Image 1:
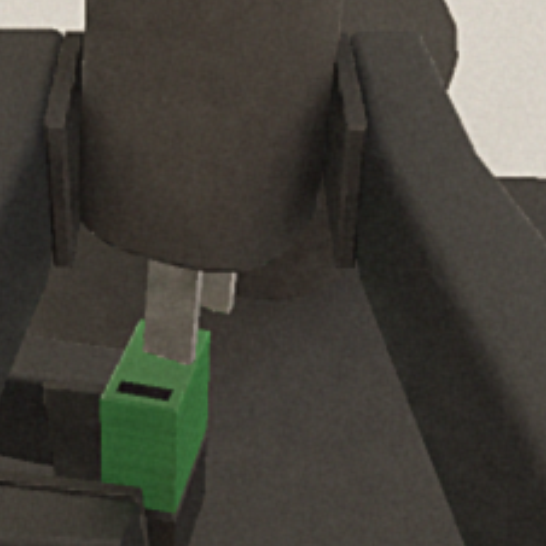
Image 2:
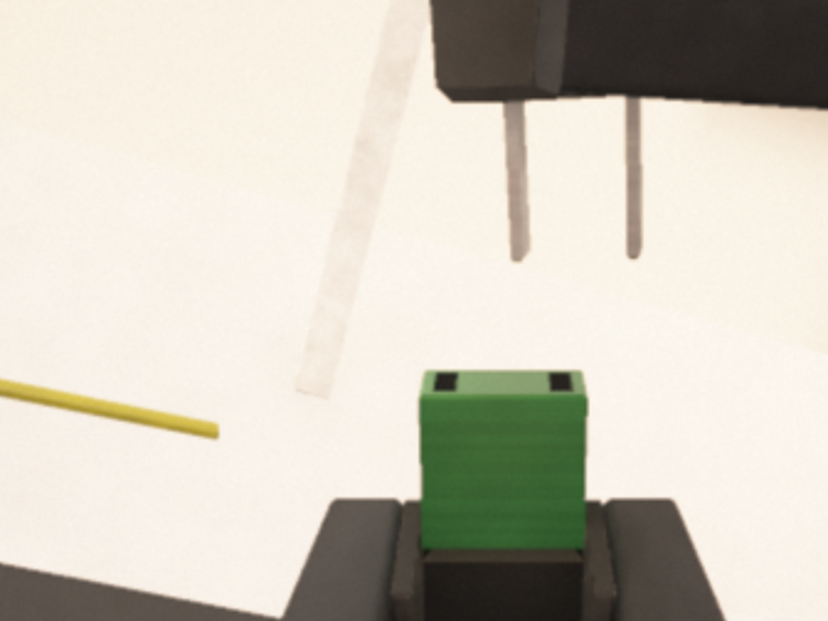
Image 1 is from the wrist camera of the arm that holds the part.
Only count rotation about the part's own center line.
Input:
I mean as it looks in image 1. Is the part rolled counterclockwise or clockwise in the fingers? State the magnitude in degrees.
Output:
22° clockwise
